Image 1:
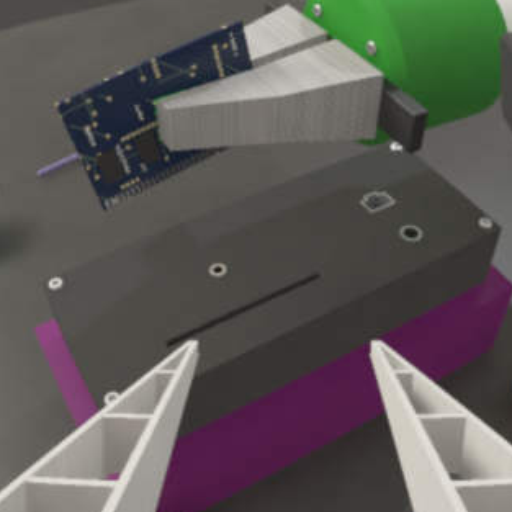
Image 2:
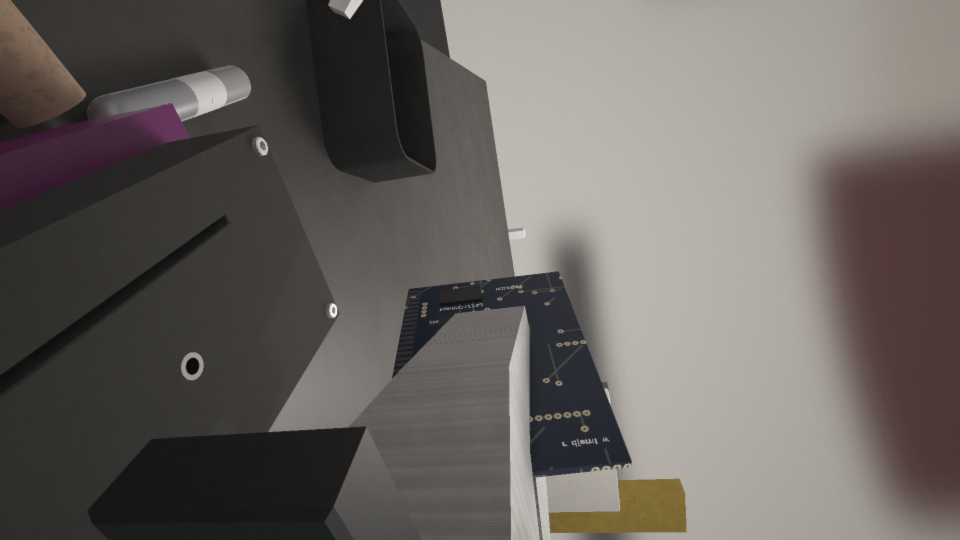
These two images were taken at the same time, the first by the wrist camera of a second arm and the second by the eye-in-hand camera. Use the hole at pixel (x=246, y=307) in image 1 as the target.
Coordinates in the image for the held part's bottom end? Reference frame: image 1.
[186, 167]
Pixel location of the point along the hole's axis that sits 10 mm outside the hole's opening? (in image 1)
[245, 290]
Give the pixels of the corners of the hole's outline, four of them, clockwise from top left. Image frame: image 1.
[166, 341], [317, 272], [321, 276], [169, 346]
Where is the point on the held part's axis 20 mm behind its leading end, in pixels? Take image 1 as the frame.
[171, 122]
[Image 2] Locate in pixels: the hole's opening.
[137, 284]
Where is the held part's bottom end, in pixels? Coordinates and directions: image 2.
[395, 364]
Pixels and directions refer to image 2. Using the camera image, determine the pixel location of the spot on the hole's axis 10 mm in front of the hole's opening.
[177, 279]
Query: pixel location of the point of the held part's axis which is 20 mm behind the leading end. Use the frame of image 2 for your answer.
[479, 355]
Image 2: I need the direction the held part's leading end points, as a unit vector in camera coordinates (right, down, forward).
[-0.99, 0.12, 0.02]
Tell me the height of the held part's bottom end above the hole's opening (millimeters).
48
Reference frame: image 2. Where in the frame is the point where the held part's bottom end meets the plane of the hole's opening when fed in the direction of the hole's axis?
[219, 378]
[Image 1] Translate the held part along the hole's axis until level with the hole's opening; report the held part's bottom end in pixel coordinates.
[199, 261]
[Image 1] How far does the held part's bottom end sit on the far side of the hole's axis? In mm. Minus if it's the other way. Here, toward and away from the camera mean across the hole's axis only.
27
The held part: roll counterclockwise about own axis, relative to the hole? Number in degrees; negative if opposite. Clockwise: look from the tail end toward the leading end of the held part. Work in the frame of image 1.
-1
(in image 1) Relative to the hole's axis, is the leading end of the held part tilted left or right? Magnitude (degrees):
9° right
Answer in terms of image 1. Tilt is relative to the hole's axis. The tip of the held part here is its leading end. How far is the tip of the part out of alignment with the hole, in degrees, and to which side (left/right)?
9 degrees, right
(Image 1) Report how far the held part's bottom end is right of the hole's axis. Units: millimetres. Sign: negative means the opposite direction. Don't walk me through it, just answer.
-16
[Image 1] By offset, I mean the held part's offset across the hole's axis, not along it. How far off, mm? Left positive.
16 mm
